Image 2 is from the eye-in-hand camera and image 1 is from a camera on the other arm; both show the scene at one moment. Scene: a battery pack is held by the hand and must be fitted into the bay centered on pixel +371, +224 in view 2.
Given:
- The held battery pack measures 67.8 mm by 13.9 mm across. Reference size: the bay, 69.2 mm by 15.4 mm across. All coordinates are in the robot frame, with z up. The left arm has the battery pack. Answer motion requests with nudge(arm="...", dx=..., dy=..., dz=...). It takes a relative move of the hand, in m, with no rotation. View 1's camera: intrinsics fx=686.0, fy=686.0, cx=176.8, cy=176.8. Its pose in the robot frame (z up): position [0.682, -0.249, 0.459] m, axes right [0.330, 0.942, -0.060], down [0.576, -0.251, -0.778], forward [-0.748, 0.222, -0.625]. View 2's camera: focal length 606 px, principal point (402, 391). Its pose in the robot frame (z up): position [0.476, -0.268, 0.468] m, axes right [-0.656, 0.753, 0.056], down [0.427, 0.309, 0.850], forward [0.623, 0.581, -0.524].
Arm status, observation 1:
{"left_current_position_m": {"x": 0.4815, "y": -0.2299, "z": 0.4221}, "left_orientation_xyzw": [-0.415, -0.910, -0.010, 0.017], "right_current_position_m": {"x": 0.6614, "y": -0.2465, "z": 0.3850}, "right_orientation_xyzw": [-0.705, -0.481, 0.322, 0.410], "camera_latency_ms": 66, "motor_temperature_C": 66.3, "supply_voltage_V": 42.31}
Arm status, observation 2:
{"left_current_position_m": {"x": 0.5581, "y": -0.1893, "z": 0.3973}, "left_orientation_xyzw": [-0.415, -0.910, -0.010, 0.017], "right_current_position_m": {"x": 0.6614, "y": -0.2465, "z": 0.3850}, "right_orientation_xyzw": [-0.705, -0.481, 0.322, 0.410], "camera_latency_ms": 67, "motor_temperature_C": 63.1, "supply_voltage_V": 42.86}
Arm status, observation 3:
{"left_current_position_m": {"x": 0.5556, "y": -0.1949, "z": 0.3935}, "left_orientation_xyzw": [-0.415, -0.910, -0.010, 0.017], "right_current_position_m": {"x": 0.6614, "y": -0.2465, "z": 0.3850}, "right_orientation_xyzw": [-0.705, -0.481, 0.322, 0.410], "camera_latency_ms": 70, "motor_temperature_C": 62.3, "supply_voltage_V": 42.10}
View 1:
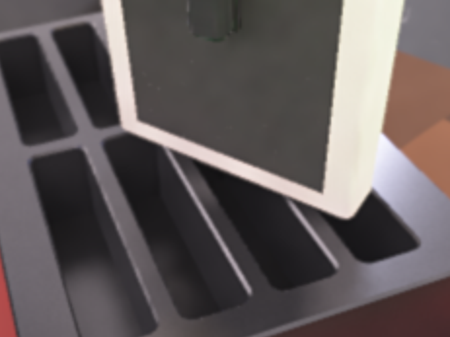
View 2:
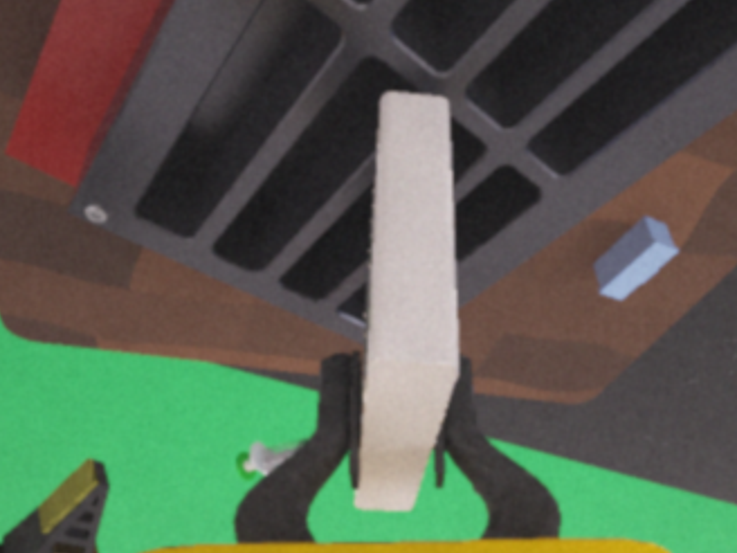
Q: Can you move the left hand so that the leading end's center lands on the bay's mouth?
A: nudge(arm="left", dx=0.0085, dy=-0.0022, dz=-0.0036)

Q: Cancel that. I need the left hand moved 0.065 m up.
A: nudge(arm="left", dx=0.0000, dy=0.0000, dz=0.0650)
